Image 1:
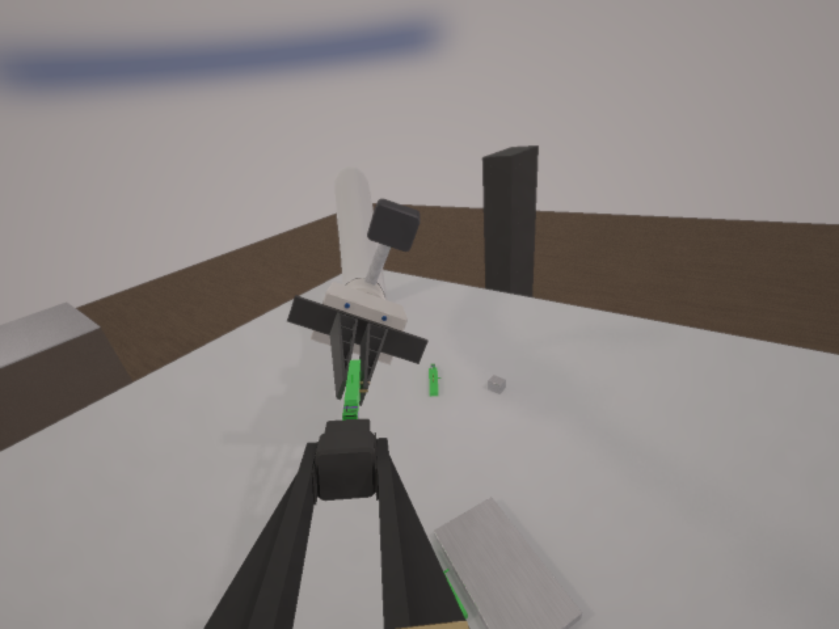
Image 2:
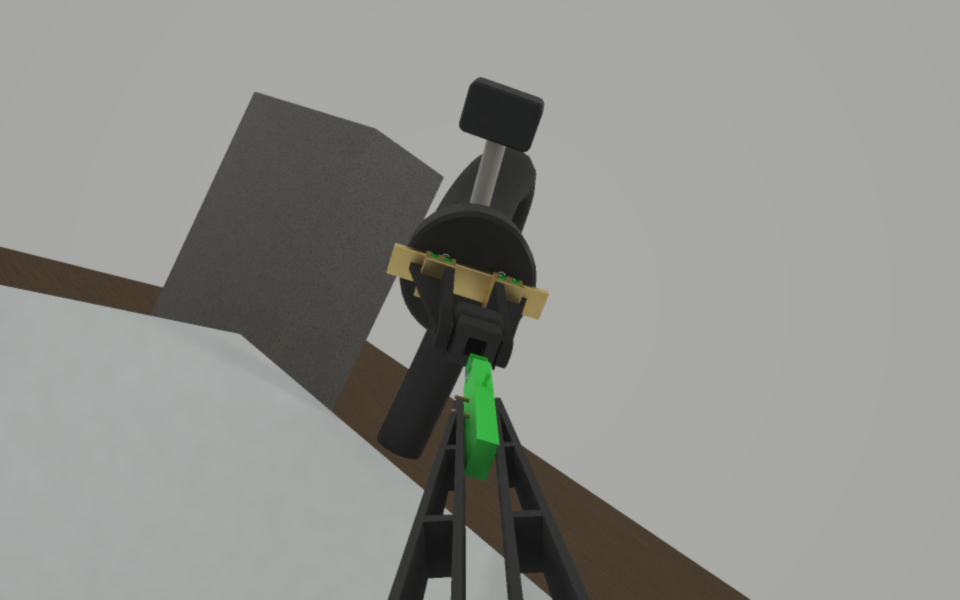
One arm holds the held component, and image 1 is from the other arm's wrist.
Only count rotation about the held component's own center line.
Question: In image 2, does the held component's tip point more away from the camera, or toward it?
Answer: Away

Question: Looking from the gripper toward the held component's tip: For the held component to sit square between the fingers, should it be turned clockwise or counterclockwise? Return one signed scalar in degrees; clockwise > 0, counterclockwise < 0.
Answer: -21

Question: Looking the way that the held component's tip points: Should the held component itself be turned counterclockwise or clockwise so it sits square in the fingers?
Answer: Counterclockwise

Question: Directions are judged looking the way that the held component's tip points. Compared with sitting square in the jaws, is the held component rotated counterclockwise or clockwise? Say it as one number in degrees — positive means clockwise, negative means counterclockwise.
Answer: 21

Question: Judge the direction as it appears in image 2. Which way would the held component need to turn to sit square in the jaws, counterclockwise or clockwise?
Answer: Counterclockwise
